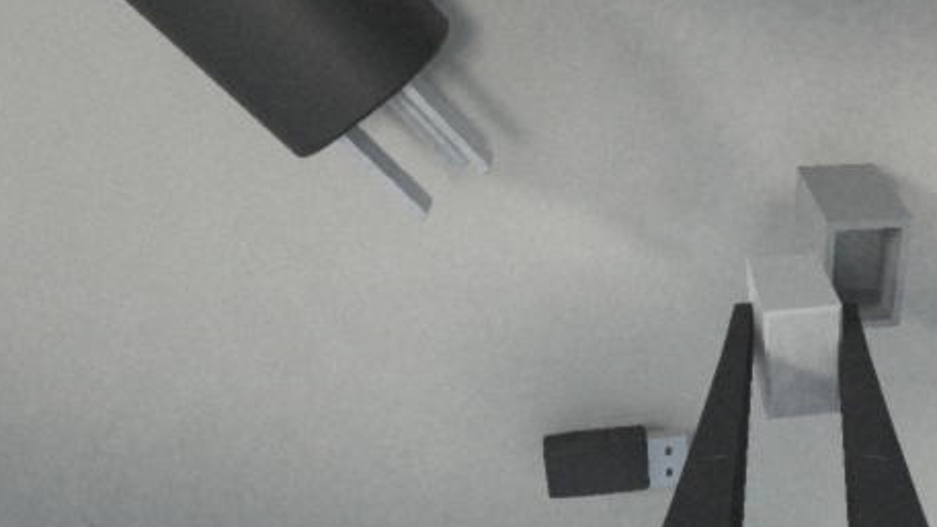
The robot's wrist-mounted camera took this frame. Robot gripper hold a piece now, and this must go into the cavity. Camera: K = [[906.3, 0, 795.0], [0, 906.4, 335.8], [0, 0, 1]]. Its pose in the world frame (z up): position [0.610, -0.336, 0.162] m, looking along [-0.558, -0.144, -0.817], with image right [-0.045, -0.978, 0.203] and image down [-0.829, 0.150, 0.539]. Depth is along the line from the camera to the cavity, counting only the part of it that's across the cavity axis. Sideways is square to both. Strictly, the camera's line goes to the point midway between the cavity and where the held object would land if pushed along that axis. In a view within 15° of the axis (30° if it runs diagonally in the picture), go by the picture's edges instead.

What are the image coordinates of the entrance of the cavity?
[865, 276]
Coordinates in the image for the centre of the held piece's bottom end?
[782, 305]
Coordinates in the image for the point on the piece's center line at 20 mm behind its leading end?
[804, 365]
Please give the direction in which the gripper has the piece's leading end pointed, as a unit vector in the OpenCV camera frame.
[-0.17, -0.46, 0.87]
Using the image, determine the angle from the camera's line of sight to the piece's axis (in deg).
27.4°
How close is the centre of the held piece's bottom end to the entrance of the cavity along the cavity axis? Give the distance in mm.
13 mm
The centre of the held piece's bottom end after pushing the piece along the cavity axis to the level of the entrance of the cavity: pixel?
[767, 265]
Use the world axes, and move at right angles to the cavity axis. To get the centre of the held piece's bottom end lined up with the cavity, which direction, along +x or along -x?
-x
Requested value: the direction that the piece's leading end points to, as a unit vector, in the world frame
[-0.10, -0.03, -1.00]
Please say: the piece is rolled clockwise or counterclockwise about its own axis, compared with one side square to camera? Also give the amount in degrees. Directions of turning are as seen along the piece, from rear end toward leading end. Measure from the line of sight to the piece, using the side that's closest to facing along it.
Clockwise, 16.4°
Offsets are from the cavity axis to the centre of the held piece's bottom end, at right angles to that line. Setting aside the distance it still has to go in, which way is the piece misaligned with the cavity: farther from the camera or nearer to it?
Nearer
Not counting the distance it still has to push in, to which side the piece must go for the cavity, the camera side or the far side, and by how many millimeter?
To the far side, 11 mm.
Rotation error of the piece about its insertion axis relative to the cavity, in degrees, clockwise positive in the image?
-2.4
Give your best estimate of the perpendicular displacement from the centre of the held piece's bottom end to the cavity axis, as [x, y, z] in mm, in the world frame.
[-5.1, -17.5, 0.0]
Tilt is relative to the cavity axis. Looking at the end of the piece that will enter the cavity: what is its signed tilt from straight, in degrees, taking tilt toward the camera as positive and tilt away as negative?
-5.7°
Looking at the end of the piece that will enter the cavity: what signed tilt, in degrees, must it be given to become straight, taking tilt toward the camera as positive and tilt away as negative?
5.7°
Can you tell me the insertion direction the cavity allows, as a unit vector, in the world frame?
[0.00, 0.00, -1.00]
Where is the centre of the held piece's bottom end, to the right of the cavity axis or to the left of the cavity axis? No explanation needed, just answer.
Left
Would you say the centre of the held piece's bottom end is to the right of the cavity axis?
No
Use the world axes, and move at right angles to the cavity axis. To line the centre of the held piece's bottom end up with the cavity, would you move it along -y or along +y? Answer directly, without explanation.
-y
